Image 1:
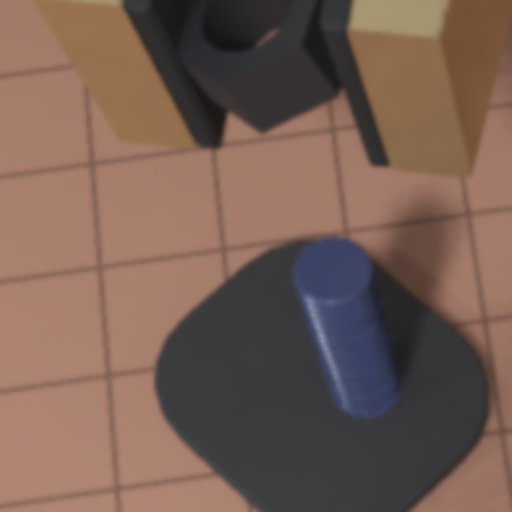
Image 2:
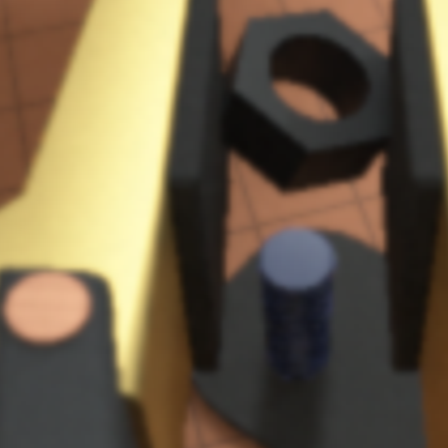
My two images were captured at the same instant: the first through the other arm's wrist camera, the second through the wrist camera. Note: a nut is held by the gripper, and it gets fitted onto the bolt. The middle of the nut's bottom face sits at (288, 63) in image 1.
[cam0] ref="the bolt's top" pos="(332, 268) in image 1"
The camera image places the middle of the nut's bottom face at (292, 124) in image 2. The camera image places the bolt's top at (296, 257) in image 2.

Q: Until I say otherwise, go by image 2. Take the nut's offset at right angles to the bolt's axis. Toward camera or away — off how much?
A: 2.8 mm toward the camera.
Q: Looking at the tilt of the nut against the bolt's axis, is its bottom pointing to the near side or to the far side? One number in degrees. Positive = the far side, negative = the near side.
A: -0.1
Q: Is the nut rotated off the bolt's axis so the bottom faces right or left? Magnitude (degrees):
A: Left, 18.6°
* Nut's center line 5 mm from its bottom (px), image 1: (258, 24)
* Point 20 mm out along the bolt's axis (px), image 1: (296, 144)
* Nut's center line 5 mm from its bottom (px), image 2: (312, 89)
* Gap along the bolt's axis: 2.74 cm
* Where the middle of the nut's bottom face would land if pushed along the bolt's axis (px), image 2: (295, 281)
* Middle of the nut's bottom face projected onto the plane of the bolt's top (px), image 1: (338, 244)
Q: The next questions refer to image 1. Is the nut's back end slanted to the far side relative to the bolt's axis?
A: Yes
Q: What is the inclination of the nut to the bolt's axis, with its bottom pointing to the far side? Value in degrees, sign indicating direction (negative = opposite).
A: -7.4
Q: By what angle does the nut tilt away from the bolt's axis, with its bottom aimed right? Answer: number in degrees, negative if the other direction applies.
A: +17.1
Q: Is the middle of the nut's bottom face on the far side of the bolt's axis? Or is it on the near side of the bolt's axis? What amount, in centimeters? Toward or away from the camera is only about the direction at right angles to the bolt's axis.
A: Far side, 0.25 cm
